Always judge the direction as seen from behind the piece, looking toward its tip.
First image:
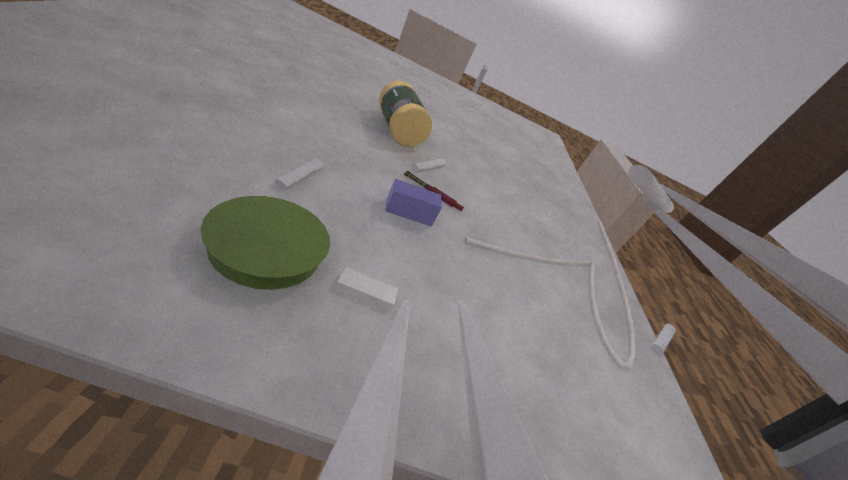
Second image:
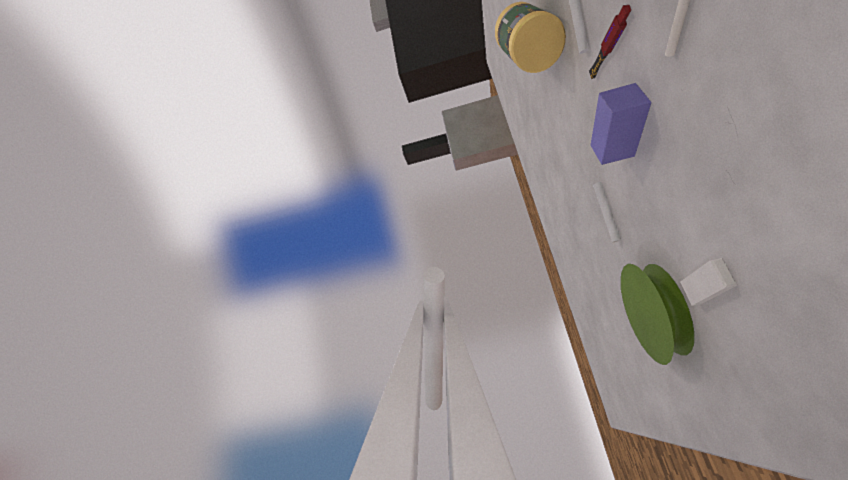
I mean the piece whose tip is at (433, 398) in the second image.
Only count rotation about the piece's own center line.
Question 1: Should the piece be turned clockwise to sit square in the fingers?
yes
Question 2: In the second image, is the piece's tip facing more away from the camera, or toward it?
away
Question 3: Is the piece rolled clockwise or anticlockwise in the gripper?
anticlockwise
